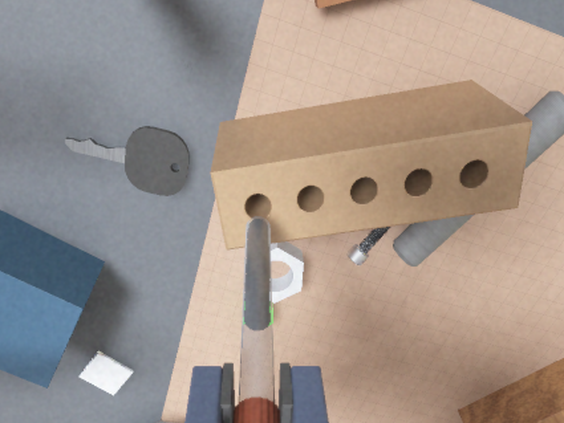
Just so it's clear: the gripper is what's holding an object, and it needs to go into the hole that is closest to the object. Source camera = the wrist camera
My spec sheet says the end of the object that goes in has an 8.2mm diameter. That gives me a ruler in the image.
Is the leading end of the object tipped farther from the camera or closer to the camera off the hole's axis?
closer
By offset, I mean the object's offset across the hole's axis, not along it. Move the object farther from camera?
No
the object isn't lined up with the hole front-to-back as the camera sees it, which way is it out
back, away from the camera
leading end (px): (258, 226)
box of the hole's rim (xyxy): [244, 194, 271, 220]
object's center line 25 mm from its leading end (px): (257, 265)
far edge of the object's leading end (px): (258, 236)
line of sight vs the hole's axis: 21 degrees
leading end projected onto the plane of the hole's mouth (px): (258, 216)
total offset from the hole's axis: 3.2 mm
